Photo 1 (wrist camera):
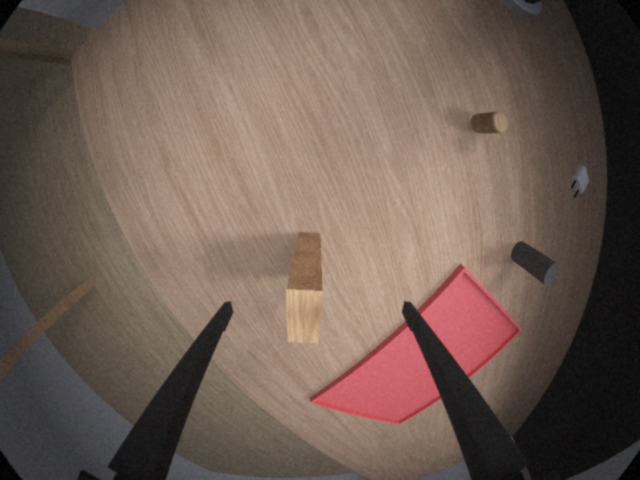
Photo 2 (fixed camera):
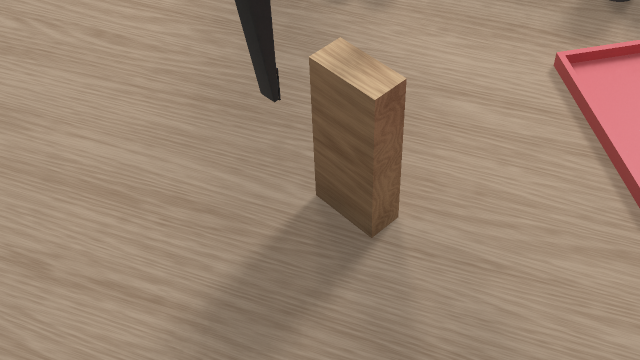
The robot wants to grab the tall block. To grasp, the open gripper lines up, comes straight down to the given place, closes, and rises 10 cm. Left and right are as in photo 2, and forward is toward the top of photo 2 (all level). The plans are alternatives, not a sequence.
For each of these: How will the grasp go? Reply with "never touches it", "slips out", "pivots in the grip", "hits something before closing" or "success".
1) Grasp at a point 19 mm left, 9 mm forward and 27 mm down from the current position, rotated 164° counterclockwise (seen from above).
never touches it
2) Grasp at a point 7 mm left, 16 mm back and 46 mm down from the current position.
success
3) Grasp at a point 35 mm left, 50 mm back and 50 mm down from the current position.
hits something before closing
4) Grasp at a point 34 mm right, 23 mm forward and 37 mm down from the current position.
hits something before closing
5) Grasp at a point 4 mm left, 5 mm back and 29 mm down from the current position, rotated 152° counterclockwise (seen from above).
success
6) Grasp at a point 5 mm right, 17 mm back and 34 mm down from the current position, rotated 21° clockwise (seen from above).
success
